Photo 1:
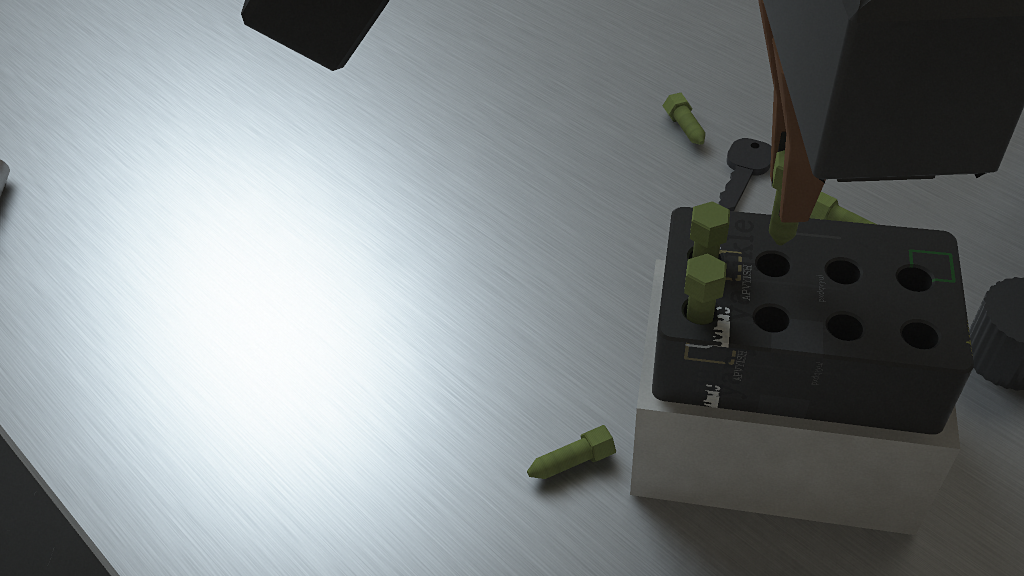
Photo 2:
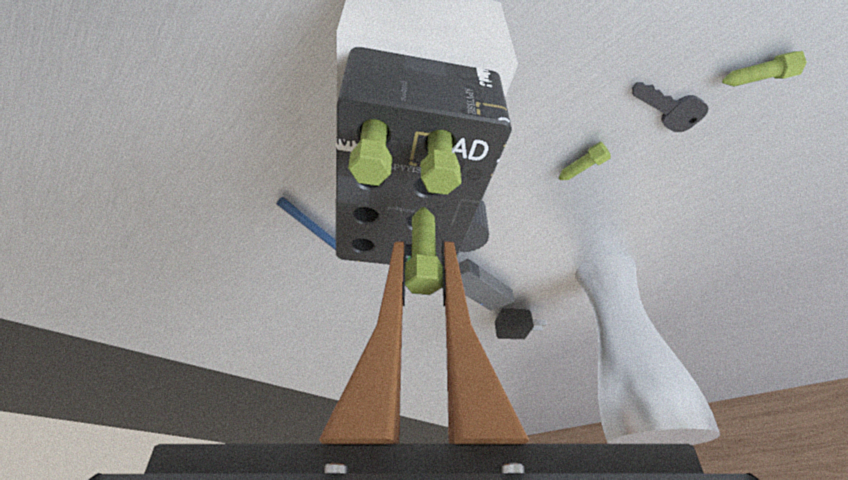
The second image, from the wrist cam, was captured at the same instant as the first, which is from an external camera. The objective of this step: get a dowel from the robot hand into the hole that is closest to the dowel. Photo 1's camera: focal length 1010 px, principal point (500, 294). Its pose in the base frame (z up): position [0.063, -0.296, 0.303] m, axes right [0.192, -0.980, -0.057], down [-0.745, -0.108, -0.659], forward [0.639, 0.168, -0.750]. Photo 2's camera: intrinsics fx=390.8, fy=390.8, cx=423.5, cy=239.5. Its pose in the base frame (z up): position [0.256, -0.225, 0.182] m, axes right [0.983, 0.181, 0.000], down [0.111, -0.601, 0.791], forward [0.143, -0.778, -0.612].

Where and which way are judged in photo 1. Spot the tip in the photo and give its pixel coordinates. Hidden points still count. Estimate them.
(780, 242)
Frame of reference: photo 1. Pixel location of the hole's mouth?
(773, 263)
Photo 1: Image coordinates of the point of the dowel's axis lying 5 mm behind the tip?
(782, 230)
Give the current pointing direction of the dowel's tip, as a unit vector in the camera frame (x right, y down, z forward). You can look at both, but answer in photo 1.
[0.06, 0.66, 0.74]
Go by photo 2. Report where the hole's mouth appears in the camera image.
(428, 187)
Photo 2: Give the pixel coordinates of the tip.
(423, 209)
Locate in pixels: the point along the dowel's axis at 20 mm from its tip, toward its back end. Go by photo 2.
(423, 256)
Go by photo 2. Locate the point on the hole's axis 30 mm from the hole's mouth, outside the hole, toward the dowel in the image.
(428, 255)
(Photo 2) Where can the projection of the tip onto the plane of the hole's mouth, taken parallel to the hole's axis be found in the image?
(423, 187)
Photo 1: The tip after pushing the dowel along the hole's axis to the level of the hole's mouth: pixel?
(774, 267)
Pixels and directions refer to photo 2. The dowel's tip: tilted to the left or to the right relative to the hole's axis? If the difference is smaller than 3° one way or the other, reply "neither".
neither
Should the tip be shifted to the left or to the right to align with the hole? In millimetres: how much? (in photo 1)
0.5 mm left
